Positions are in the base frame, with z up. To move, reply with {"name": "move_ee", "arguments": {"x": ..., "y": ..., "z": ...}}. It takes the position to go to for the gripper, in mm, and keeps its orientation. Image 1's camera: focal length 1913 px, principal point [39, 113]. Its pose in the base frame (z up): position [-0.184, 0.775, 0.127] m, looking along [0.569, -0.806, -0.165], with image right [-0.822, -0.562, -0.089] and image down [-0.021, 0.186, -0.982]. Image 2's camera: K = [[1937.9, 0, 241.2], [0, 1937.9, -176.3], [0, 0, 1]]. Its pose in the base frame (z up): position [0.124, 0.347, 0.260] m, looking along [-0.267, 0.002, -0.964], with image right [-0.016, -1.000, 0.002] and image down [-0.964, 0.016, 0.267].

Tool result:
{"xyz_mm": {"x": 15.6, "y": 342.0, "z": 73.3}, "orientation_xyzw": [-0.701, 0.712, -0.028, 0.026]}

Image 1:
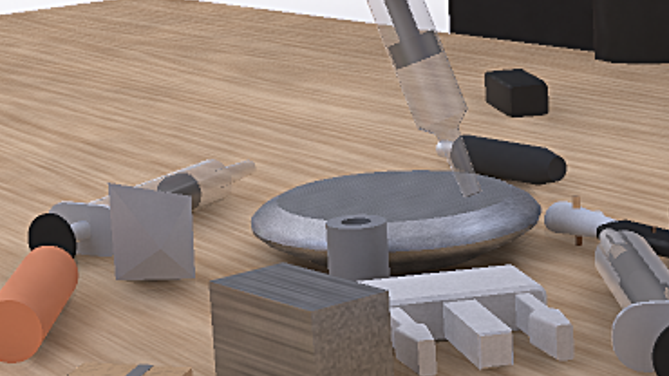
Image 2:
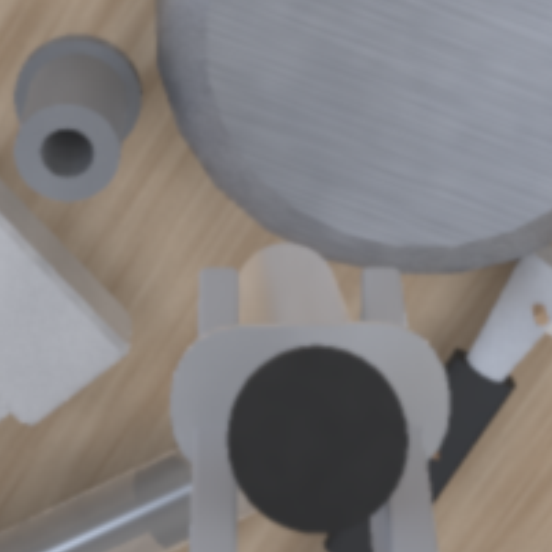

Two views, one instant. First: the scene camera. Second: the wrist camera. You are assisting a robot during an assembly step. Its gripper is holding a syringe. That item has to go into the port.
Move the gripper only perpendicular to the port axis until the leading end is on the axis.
{"name": "move_ee", "arguments": {"x": 33.4, "y": 370.6, "z": 73.3}}
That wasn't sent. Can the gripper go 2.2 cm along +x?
{"name": "move_ee", "arguments": {"x": 37.6, "y": 342.0, "z": 73.3}}
